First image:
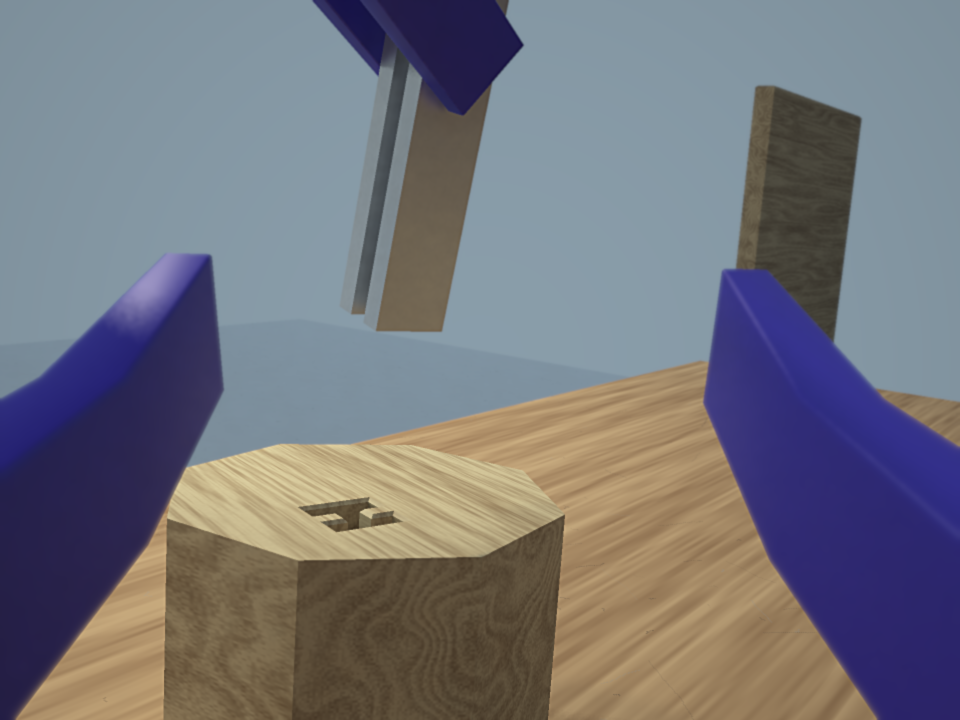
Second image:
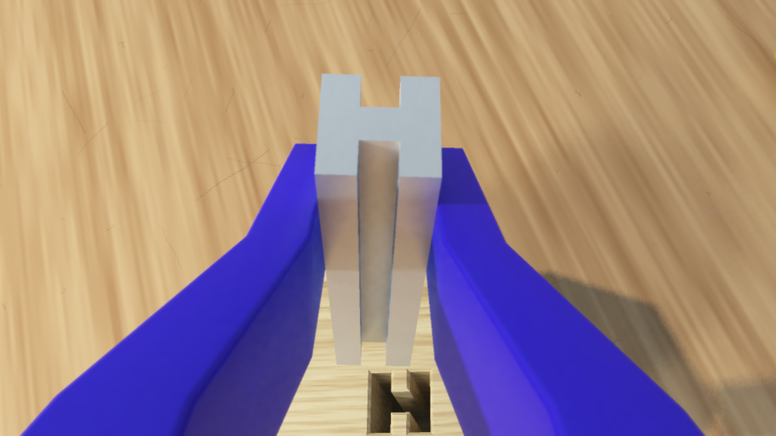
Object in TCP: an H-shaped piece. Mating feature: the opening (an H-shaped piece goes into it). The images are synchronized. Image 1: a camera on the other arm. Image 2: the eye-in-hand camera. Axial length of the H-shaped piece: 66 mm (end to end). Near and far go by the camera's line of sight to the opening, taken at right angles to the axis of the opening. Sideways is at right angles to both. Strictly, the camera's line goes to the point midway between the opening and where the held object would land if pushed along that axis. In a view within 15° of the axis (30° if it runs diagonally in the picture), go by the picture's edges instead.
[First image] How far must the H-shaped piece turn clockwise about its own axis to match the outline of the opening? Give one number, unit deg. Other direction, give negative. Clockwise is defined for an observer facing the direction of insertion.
0
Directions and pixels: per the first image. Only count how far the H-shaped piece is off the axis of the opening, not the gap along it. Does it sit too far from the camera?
Yes.
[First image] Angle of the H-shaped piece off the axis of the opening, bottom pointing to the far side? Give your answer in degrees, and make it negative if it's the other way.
8
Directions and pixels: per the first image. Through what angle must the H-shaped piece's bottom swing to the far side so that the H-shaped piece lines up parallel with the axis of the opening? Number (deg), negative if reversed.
-8
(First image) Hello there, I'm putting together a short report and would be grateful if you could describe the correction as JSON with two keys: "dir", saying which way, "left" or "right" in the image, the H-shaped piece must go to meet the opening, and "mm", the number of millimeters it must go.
{"dir": "left", "mm": 4.7}
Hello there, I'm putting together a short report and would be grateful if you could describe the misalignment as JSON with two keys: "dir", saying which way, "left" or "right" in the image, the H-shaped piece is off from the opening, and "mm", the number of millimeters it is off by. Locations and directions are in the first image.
{"dir": "right", "mm": 4.7}
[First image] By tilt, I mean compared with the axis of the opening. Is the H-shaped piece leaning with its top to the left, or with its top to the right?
Top to the right
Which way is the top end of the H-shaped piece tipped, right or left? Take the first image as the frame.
It's tipped right.
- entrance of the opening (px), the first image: (354, 513)
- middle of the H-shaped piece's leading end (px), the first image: (390, 319)
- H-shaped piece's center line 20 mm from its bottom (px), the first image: (411, 207)
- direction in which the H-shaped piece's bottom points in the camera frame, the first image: [-0.20, 0.94, 0.29]
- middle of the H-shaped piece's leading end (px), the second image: (374, 330)
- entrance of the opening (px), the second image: (400, 401)
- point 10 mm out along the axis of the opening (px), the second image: (393, 390)
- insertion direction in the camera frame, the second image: [0.16, 0.44, 0.88]
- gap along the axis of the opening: 35.0 mm
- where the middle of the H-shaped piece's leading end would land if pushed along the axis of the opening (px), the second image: (401, 378)
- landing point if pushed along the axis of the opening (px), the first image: (380, 510)
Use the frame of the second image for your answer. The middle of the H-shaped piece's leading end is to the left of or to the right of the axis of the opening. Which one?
right
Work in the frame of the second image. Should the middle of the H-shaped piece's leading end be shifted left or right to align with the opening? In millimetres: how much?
3.0 mm left
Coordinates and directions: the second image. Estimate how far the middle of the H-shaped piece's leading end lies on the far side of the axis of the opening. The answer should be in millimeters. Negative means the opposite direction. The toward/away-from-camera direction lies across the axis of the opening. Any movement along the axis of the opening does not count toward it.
4.2
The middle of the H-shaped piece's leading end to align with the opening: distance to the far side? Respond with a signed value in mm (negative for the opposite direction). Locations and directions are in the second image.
-4.2
